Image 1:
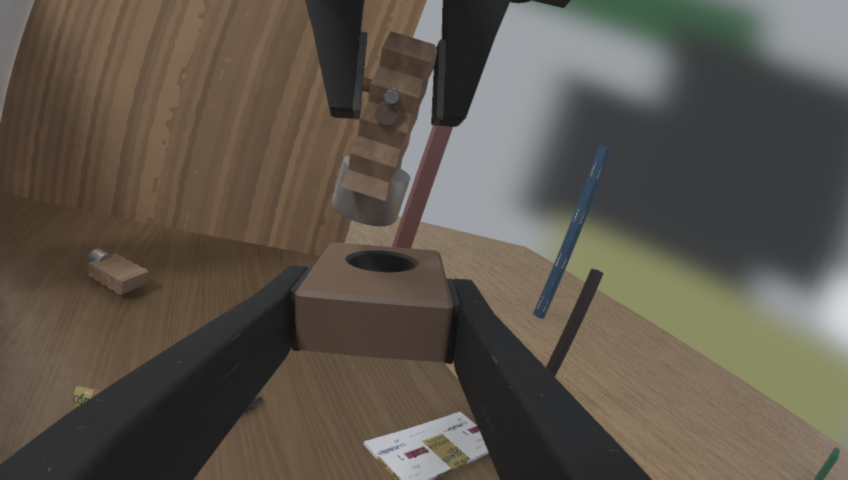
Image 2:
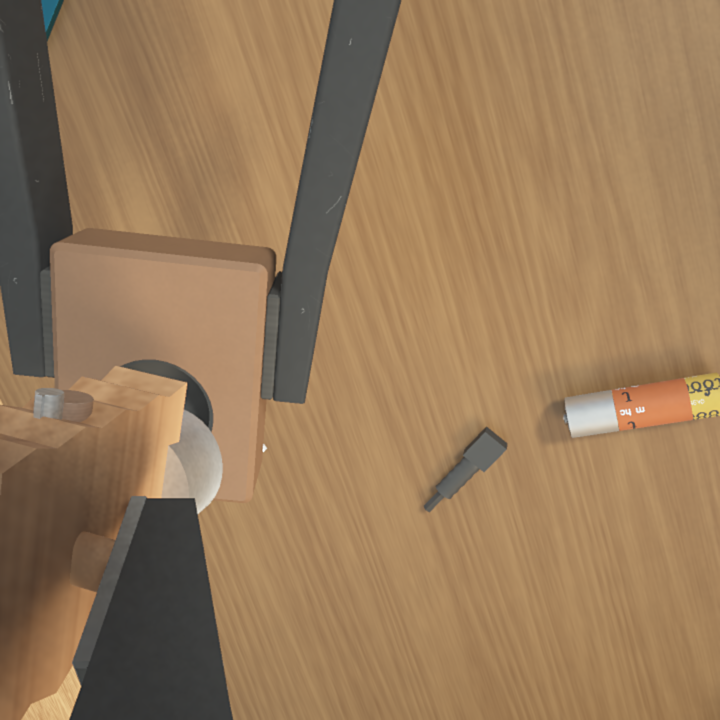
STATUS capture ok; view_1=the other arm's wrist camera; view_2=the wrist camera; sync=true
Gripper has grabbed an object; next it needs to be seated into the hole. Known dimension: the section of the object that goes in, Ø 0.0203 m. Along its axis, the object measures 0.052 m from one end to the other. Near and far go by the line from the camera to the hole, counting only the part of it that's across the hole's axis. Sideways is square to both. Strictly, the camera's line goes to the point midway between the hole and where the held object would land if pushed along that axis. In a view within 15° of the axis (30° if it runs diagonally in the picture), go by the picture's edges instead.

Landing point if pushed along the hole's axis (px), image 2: (188, 425)
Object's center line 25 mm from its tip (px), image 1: (388, 132)
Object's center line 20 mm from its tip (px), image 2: (106, 501)
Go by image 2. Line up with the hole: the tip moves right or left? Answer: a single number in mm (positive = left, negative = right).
6.4
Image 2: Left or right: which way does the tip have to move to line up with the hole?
Left
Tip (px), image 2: (169, 460)
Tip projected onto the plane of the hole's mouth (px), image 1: (361, 257)
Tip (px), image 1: (364, 211)
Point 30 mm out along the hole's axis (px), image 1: (389, 161)
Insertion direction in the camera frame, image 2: [0.00, -0.34, 0.94]
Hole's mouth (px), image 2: (154, 414)
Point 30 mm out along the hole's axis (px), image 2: (101, 496)
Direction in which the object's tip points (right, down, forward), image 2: [0.21, -0.16, 0.97]
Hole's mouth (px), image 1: (382, 260)
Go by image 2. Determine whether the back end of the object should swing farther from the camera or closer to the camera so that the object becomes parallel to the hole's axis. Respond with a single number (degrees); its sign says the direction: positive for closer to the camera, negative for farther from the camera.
-3
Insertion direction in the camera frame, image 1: [-0.09, 0.97, 0.24]
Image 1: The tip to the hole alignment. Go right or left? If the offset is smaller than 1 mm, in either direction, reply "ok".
Right
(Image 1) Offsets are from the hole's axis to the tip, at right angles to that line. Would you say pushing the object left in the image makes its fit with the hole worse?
Yes
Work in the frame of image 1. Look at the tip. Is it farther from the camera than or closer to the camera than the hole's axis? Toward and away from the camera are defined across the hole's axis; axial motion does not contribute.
Farther
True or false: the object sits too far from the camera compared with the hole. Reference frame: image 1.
True
